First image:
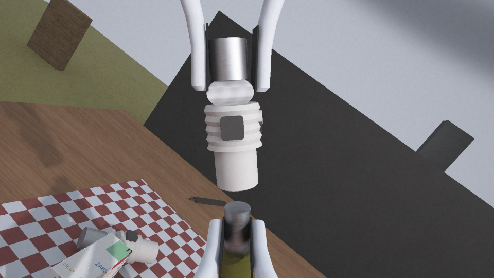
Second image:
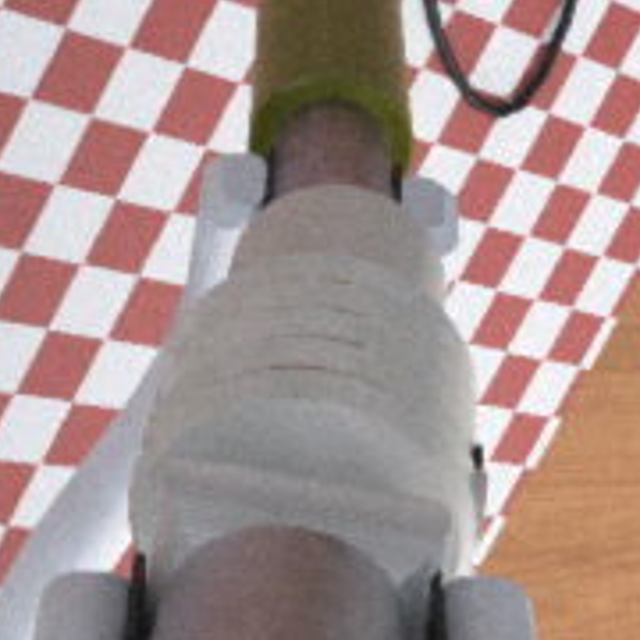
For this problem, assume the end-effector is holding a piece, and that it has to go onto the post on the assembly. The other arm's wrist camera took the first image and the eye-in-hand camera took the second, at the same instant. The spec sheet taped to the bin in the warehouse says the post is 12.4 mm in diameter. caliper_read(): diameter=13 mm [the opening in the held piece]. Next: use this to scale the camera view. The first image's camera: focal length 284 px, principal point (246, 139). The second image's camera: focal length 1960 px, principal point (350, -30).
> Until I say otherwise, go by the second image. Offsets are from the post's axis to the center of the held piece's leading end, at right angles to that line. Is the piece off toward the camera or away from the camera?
toward the camera
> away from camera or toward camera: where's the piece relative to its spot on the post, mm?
toward camera, 4 mm
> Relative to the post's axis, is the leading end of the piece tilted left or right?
right
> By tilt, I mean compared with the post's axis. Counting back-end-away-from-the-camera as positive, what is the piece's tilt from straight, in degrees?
-3 degrees
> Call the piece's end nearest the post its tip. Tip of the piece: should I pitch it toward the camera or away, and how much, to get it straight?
Toward, 3°
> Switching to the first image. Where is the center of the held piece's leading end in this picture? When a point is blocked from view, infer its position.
(237, 183)
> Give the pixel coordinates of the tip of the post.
(237, 207)
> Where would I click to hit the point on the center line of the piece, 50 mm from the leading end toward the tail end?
(229, 77)
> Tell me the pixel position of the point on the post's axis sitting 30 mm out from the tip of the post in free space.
(238, 145)
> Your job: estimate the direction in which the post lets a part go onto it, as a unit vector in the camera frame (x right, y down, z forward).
[-0.03, 0.97, 0.23]
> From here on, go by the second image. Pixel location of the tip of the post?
(332, 256)
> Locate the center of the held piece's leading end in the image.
(337, 281)
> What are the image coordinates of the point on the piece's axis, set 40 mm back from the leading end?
(295, 554)
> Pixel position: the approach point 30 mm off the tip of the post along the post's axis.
(334, 449)
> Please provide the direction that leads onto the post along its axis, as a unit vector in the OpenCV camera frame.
[-0.01, -0.40, 0.92]
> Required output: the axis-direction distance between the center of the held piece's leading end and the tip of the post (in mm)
10 mm
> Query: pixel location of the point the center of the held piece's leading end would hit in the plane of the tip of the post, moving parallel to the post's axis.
(336, 223)
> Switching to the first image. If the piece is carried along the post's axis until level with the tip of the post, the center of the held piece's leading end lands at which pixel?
(237, 203)
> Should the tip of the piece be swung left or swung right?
It should be swung left.
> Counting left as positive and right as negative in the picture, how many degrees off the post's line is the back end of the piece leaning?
5°
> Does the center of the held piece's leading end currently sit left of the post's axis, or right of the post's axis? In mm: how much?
0 mm
